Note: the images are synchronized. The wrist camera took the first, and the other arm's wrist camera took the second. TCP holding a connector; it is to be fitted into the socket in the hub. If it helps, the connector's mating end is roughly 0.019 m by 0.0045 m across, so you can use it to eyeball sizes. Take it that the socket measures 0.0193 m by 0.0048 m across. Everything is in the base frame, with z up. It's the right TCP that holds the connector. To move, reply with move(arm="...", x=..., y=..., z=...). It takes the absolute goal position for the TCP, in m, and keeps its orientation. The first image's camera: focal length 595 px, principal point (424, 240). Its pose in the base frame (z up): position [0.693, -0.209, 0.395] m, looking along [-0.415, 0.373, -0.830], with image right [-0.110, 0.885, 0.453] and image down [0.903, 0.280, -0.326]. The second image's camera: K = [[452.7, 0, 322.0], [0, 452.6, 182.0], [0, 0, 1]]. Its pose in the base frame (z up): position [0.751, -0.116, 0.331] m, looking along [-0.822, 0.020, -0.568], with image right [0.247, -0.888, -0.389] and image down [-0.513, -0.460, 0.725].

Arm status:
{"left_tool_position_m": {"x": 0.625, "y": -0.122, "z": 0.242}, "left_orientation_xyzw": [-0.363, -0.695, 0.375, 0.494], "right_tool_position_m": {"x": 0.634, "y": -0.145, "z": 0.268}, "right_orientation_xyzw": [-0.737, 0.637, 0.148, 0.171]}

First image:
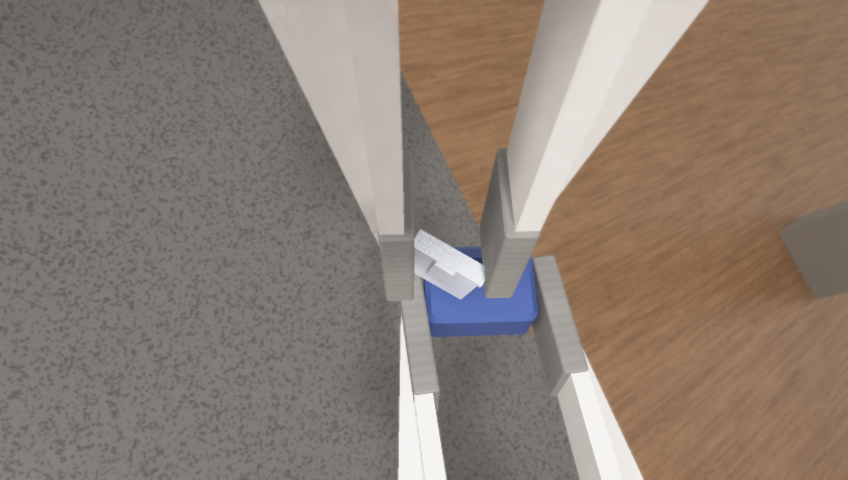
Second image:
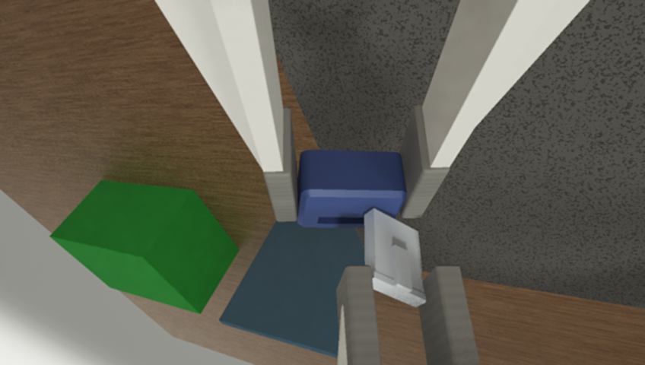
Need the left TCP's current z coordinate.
0.242 m

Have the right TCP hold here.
move(arm="right", x=0.634, y=-0.145, z=0.268)
